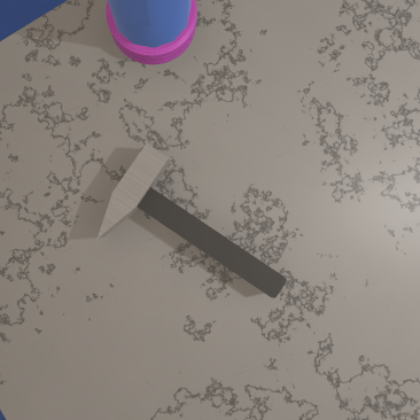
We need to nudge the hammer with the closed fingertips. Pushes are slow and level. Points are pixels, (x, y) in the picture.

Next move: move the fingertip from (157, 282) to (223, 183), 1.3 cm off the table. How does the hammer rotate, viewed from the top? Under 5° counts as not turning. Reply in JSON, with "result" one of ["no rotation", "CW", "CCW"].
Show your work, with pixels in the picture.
In the picture, it goes mostly up.
The center of mass is at (142, 192).
The push's line passes right of the center of mass.
Pushing up, right of the center of mass, turns it counterclockwise.
Answer: {"result": "CCW"}
